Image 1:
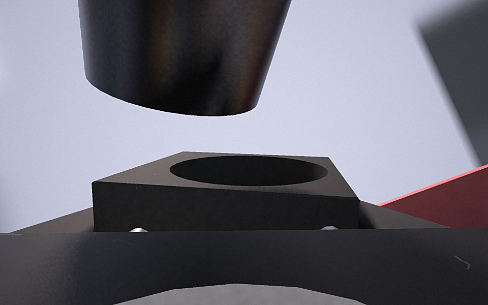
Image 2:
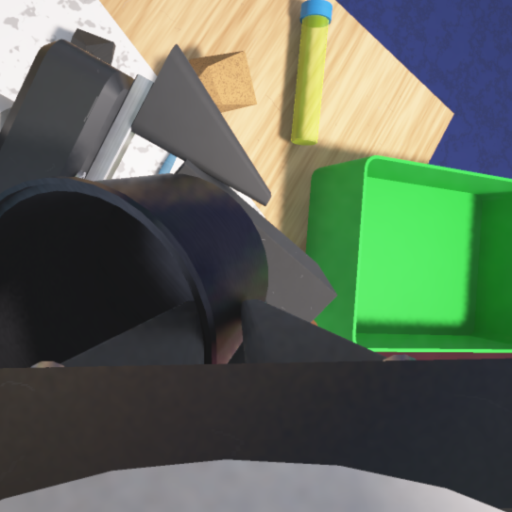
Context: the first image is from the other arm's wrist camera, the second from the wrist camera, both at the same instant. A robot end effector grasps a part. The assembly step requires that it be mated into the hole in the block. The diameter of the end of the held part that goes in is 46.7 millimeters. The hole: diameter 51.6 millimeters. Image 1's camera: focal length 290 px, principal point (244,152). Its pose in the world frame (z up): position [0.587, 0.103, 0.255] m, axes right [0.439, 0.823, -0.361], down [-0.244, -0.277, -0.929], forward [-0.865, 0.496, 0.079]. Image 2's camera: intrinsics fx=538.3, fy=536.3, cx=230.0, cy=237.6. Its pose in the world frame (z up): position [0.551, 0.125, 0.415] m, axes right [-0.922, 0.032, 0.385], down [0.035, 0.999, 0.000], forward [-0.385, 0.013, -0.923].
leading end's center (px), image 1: (178,82)
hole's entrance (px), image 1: (248,166)
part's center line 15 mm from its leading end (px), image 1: (185,26)
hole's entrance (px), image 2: (183,316)
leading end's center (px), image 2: (178,267)
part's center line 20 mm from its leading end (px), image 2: (135,292)
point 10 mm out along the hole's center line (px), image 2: (181,329)
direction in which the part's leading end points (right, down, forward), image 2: [0.37, -0.22, 0.90]
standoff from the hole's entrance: 26.1 mm
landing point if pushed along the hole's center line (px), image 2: (185,242)
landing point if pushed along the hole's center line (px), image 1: (179,172)
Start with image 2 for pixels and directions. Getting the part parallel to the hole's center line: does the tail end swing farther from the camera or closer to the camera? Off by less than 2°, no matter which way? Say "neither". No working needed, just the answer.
closer
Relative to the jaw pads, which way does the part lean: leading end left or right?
right
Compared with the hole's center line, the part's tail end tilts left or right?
left
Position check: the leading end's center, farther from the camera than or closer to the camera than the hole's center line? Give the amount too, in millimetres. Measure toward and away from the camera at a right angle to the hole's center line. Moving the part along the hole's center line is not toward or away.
23.1 mm closer
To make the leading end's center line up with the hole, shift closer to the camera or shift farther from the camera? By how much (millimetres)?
23.1 mm farther
